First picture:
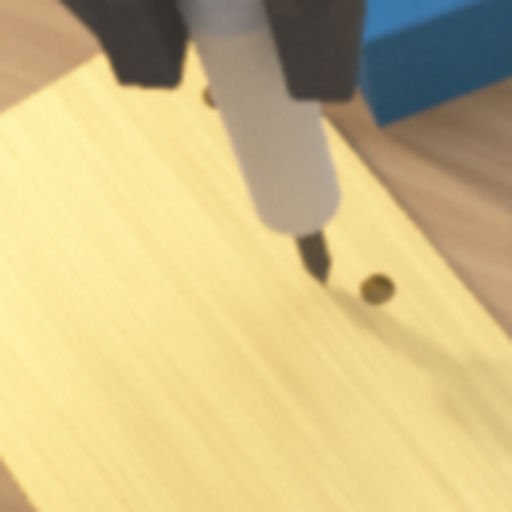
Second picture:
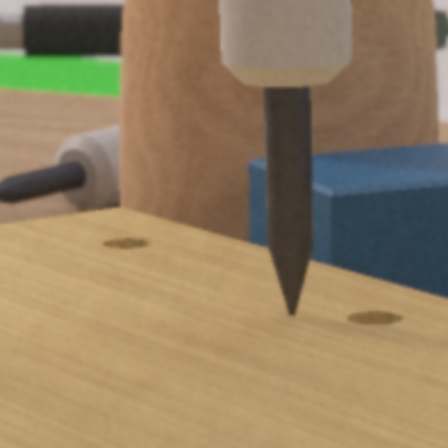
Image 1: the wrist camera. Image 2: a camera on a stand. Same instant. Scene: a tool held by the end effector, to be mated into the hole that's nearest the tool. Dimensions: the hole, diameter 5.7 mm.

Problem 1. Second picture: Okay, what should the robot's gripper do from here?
Move the tool 8 mm to the right and 1 mm nearer to the camera. Then slide it straight in.
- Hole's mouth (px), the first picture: (377, 289)
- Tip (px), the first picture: (324, 284)
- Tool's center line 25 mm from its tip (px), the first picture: (297, 198)
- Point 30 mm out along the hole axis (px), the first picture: (354, 187)
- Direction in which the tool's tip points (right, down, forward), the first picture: [0.01, 0.35, 0.94]
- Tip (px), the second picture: (292, 315)
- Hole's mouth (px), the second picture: (374, 318)
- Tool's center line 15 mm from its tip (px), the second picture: (288, 165)
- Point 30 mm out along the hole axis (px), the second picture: (377, 12)
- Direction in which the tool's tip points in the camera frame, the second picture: [0.02, 0.96, 0.29]
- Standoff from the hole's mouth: 0 mm
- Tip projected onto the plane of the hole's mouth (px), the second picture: (292, 316)
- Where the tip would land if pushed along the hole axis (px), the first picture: (324, 285)
